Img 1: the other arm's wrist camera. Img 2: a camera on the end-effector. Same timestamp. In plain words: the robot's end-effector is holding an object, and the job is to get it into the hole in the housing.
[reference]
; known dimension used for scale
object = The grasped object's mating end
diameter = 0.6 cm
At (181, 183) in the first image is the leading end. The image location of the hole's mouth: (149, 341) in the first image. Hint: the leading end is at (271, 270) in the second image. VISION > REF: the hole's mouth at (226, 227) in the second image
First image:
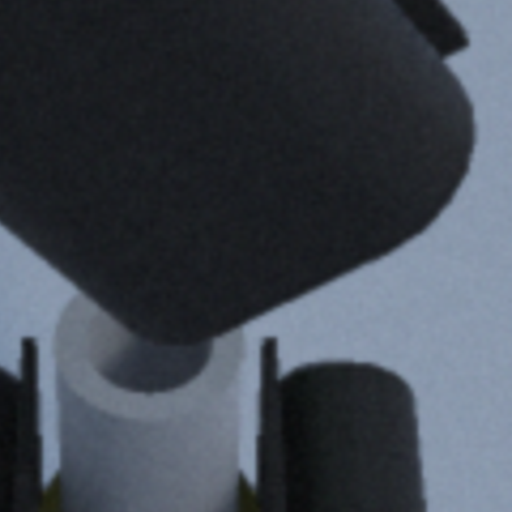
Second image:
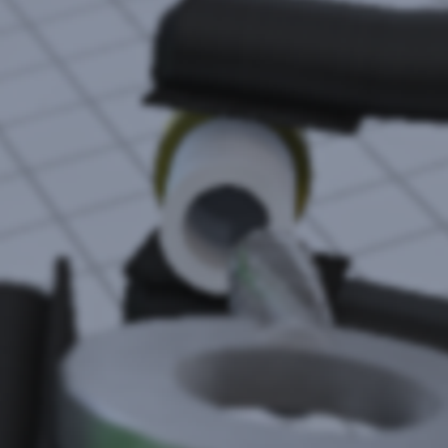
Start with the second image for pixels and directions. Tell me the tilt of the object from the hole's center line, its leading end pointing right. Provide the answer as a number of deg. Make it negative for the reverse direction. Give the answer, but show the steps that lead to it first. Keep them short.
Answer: Leading end at (271, 270)
30 mm back along its center line: (300, 409)
If it were straight, that would be at (266, 409)
The difference has a component of 33.8 px right
At about 18.5 px/mm, that's 33.8 / 18.5 = 1.8 mm
Its back end leans asin(1.8 / 30) = 3° that way, so its leading end points left
Answer: -3
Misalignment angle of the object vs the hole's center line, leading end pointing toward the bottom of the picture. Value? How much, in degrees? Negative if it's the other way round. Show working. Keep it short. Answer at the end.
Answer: Leading end at (271, 270)
30 mm back along its center line: (300, 409)
If it were straight, that would be at (266, 409)
The difference has a component of 0.0 px toward the top of the picture
At about 17.76 px/mm, that's 0.0 / 17.76 = 0.0 mm
Its back end leans asin(0.0 / 30) = 0° that way
Answer: 0
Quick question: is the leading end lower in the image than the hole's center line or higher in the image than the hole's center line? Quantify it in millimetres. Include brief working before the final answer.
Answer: Leading end at (271, 270), hole at (226, 227)
Gap along the axis ≈ 16.3 mm
Pushed straight in, it lands at (273, 214)
Its miss has a component of 13.7 px toward the top of the picture
Scale that way ≈ 13.43 px/mm
Offset = 13.7 / 13.43 = 1.0 mm
Answer: 1.0 mm higher
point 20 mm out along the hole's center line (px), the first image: (149, 73)
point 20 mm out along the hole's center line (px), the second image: (218, 300)
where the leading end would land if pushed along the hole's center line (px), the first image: (177, 392)
